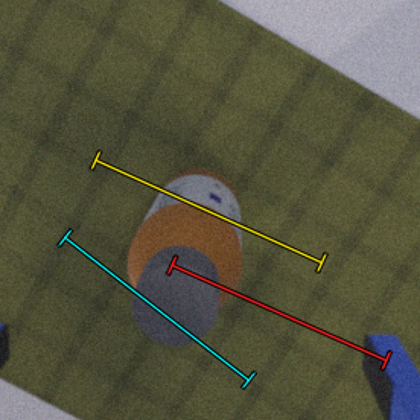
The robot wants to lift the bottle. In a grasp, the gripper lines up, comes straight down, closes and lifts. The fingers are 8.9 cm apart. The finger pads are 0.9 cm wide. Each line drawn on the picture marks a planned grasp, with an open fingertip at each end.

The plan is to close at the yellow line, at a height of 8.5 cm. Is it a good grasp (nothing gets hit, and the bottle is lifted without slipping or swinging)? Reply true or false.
false
